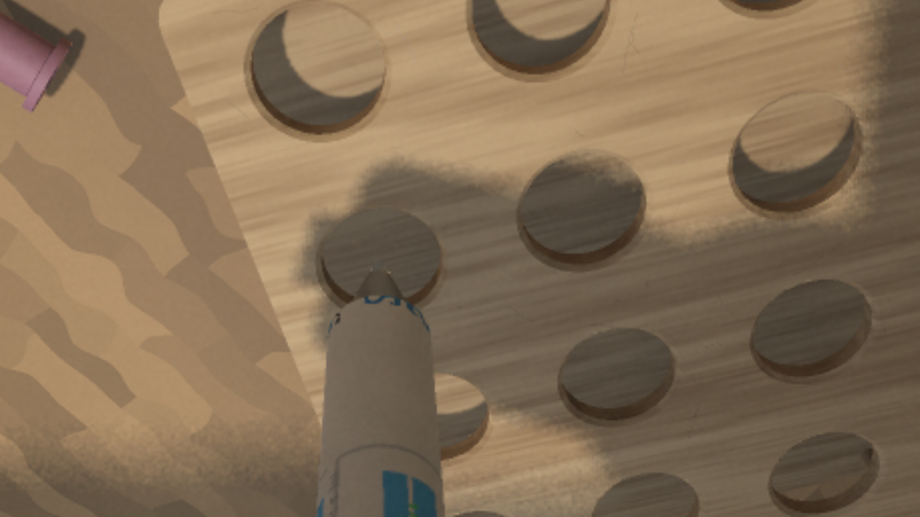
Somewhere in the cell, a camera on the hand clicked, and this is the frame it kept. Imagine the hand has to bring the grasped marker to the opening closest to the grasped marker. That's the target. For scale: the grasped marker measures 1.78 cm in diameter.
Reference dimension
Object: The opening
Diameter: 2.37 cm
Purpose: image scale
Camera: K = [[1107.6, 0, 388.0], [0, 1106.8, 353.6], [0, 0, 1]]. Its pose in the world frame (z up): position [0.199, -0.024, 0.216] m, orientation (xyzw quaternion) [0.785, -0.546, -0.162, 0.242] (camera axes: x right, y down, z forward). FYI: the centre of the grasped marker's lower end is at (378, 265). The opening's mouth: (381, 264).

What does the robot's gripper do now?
It's lined up and straight, so slide it straight in.

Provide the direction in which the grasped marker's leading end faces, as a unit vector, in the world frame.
[0.00, 0.00, -1.00]

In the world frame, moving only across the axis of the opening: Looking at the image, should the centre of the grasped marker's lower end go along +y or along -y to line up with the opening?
-y

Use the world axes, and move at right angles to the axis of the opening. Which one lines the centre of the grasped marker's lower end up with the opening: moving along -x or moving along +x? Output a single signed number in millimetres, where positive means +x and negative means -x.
-1.1

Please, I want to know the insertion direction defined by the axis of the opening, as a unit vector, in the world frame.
[0.00, 0.00, -1.00]

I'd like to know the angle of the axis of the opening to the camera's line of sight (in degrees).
29

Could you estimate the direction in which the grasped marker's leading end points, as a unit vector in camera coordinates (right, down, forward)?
[-0.01, -0.56, 0.83]

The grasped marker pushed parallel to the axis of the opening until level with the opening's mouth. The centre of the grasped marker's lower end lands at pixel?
(378, 258)
